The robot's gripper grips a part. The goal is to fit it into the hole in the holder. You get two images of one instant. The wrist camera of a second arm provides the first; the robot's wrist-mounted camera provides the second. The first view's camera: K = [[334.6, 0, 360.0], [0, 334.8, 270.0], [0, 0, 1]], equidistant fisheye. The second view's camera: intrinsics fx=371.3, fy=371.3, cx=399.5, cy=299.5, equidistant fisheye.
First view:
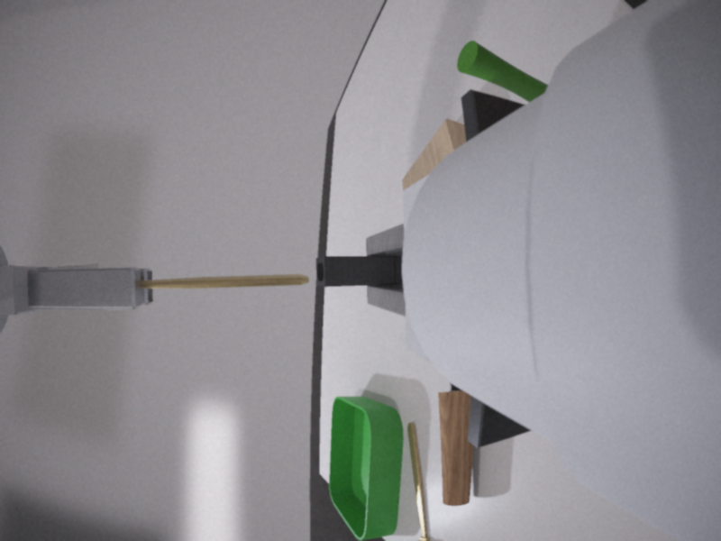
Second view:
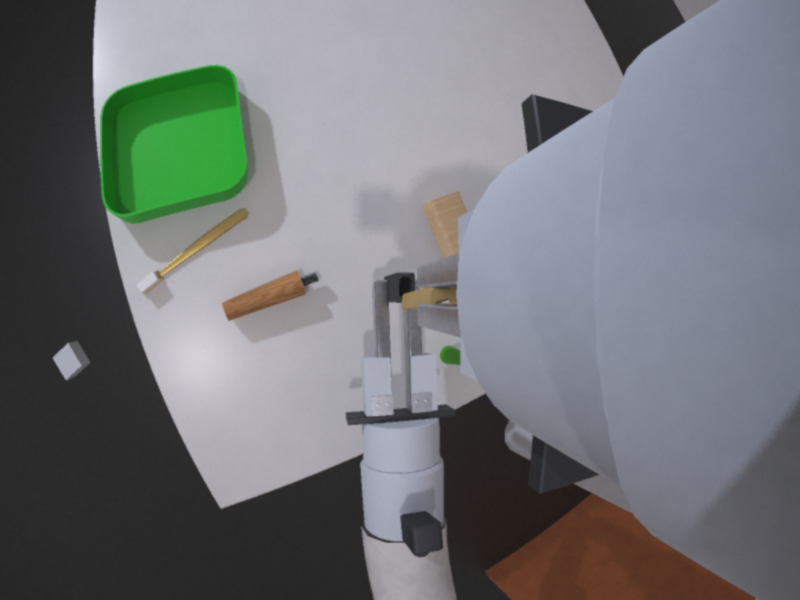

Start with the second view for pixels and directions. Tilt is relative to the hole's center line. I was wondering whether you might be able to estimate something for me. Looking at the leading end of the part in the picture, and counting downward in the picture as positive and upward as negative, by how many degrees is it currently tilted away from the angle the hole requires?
+3°
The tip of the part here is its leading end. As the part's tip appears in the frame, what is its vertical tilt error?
Tip tilted down
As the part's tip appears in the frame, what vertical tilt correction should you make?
Tip tilted up
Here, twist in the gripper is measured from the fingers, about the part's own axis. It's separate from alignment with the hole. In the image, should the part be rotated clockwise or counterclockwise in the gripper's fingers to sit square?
counterclockwise
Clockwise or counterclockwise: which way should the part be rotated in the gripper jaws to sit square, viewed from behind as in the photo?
Counterclockwise
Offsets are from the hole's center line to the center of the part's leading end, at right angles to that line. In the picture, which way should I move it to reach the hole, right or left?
right
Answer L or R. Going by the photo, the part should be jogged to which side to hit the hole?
R
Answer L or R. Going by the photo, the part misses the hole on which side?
L
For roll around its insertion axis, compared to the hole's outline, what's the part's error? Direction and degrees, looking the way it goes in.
Clockwise 9°
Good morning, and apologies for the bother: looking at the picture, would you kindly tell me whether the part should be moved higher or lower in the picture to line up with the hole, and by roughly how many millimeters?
Higher, by 10.4 mm
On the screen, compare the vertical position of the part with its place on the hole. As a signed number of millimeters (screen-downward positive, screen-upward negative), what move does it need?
-10.4 mm
